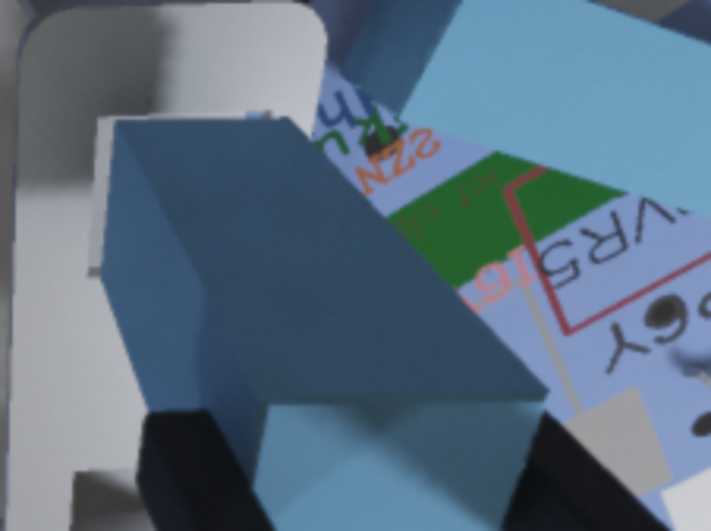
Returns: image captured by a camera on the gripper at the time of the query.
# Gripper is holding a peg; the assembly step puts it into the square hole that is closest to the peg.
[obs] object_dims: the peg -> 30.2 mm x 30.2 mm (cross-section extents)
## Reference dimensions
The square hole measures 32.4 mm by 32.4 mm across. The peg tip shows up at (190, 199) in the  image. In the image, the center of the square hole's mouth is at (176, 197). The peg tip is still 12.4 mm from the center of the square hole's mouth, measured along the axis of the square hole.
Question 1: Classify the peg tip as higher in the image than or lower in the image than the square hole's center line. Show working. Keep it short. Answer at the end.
Tip at (190, 199), square hole at (176, 197)
Gap along the axis ≈ 12.4 mm
Pushed straight in, it lands at (172, 174)
Its miss has a component of 23.3 px up in the image
Scale that way ≈ 5.05 px/mm
Offset = 23.3 / 5.05 = 4.6 mm
=> higher
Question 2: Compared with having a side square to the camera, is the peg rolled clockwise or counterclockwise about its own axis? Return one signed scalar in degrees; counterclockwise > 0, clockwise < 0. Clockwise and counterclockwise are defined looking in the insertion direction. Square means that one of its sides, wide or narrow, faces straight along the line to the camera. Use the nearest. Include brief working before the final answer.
Across its tip, its midline runs from (110, 200) to (268, 198)
Square to the camera, that would run from (120, 241) to (262, 155)
So it's rolled about 34° clockwise
=> -34
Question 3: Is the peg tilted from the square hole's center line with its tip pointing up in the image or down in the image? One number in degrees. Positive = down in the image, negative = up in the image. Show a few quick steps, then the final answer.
Tip at (190, 199)
50 mm back along its center line: (268, 331)
If it were straight, that would be at (284, 331)
The difference has a component of 0.0 px up in the image
At about 6.33 px/mm, that's 0.0 / 6.33 = 0.0 mm
Its back end leans asin(0.0 / 50) = 0° that way
=> 0
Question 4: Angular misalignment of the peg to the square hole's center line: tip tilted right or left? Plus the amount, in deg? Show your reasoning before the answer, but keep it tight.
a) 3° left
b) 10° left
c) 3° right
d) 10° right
Tip at (190, 199)
50 mm back along its center line: (268, 331)
If it were straight, that would be at (284, 331)
The difference has a component of 15.8 px left
At about 6.92 px/mm, that's 15.8 / 6.92 = 2.3 mm
Its back end leans asin(2.3 / 50) = 3° that way, so its tip points right
=> c
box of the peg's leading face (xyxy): [104, 120, 282, 272]
